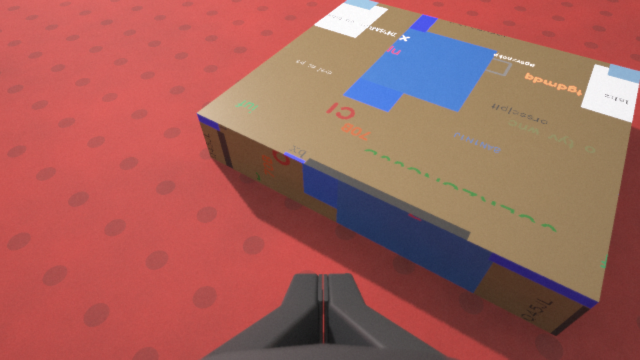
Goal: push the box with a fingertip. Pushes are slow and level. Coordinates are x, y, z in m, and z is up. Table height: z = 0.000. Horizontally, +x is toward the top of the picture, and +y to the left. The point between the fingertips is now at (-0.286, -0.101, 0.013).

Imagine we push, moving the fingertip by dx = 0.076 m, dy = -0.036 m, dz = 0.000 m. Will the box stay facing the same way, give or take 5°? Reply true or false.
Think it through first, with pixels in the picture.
The push goes from (323, 312) to (410, 130).
In the picture, it goes mostly up.
The center of mass is at (423, 114).
The push's line passes through the center of mass.
Pushing up, through the center of mass, slides it with almost no turn.
Answer: true
